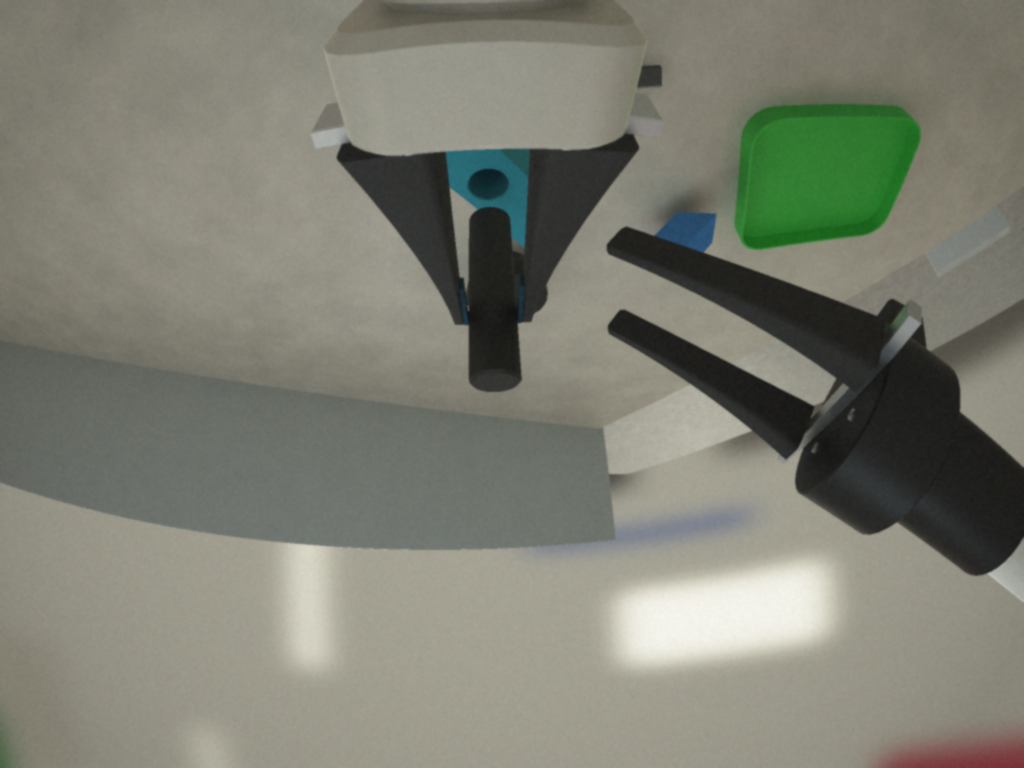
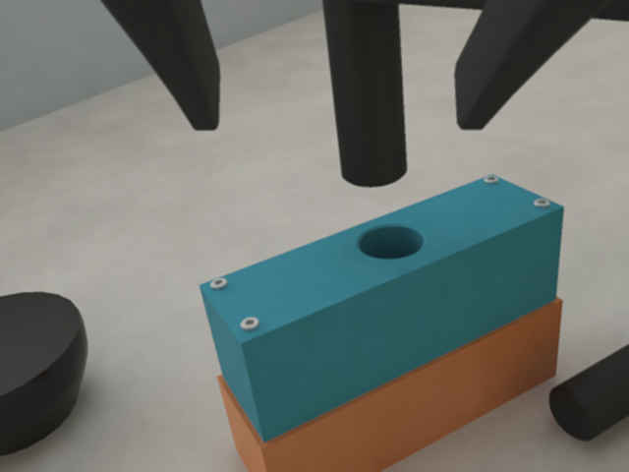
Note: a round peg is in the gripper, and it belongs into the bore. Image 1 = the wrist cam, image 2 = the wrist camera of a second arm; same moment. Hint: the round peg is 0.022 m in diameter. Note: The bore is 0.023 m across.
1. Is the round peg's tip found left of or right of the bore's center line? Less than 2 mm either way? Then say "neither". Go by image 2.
left
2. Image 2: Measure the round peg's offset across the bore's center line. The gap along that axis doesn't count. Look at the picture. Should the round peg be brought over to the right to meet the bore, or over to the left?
right
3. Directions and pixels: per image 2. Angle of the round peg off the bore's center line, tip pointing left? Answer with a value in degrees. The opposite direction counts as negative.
0
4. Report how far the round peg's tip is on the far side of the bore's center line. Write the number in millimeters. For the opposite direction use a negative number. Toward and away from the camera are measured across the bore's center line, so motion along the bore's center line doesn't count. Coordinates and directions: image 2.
0
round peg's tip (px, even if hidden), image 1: (489, 220)
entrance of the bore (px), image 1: (488, 184)
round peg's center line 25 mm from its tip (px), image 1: (490, 254)
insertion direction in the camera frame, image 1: [-0.05, -0.92, 0.39]
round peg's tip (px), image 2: (374, 174)
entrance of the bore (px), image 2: (391, 240)
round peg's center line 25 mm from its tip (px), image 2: (368, 102)
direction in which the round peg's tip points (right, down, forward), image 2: [0.12, 0.86, 0.50]
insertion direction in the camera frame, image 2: [0.12, 0.86, 0.50]
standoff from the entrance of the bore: 26 mm
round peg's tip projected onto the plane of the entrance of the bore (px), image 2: (379, 240)
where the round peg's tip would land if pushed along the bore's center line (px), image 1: (488, 190)
